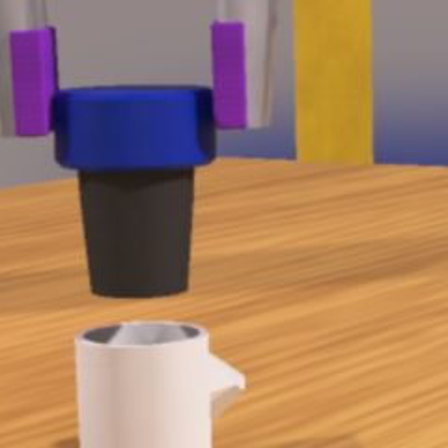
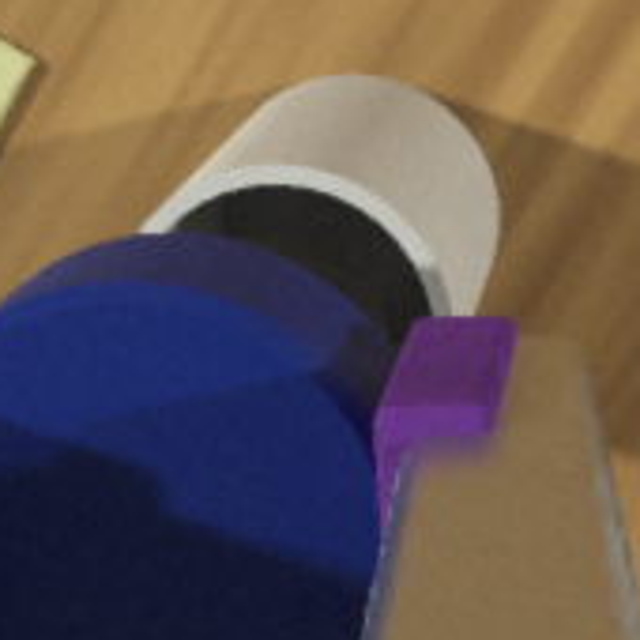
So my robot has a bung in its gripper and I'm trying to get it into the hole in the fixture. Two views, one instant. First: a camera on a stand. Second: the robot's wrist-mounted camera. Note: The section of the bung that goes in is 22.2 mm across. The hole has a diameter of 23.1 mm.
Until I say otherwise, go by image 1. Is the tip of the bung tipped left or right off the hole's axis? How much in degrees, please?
1° left
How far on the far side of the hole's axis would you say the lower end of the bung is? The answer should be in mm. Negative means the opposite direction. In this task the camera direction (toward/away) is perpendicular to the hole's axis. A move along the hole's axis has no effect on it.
-0.1
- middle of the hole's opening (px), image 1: (141, 334)
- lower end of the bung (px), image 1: (139, 290)
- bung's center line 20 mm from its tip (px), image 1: (136, 188)
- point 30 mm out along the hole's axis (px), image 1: (135, 181)
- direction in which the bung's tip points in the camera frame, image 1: [0.02, 0.98, 0.21]
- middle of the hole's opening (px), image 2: (281, 334)
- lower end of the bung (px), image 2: (261, 364)
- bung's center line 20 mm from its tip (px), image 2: (205, 448)
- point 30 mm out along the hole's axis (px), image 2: (205, 455)
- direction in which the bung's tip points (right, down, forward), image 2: [0.04, -0.28, 0.96]
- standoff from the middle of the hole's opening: 8.6 mm
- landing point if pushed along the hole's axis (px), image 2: (281, 333)
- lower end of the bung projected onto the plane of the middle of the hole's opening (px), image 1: (141, 334)
